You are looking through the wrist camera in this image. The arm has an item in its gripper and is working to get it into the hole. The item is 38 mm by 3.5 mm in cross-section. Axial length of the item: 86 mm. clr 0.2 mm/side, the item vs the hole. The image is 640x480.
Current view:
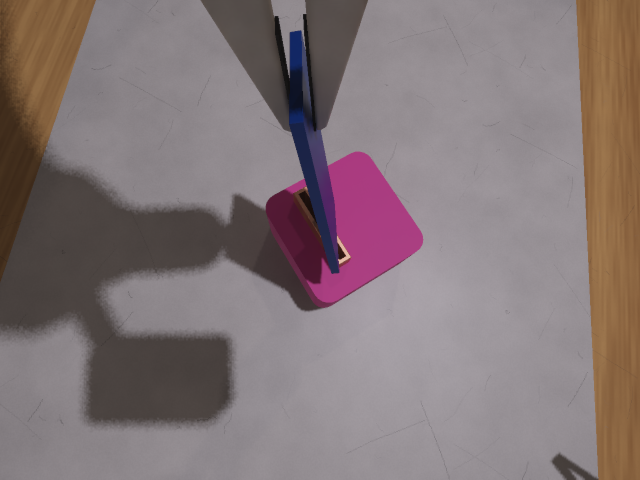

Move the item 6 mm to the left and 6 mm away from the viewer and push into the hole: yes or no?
No. Tilt the item's top 15 deg to the right and 13 deg toward the viewer, pivoting on its lower end. Roll it 28 deg anticlockwise, as seen from its top. Then make that move, and push it straight in.
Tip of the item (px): (333, 236)
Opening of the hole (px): (322, 224)
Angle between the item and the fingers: 18 deg
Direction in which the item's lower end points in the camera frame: [0.15, 0.50, 0.85]
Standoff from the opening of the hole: 8 mm
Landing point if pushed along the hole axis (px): (331, 240)
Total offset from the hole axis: 9 mm
